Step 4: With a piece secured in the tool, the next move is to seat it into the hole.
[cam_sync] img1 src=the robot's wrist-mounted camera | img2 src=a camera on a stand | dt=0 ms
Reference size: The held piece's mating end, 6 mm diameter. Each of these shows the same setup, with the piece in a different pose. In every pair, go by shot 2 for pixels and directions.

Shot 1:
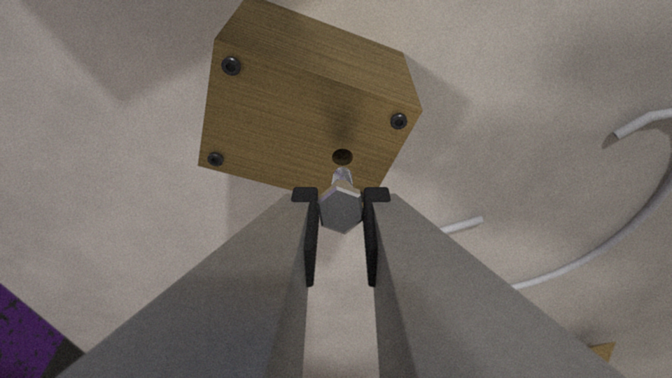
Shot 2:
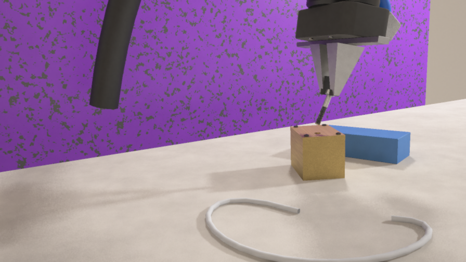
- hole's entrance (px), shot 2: [317, 133]

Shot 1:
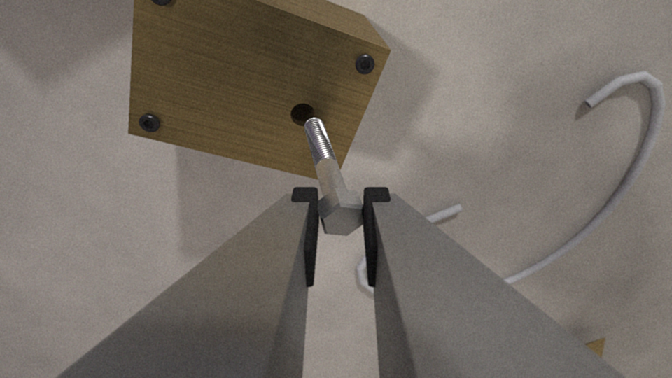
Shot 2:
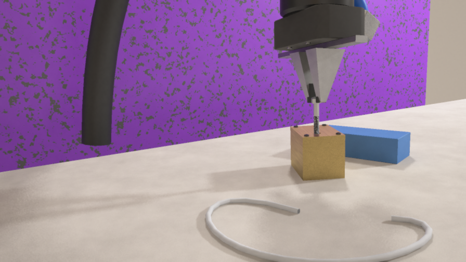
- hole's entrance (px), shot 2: [317, 133]
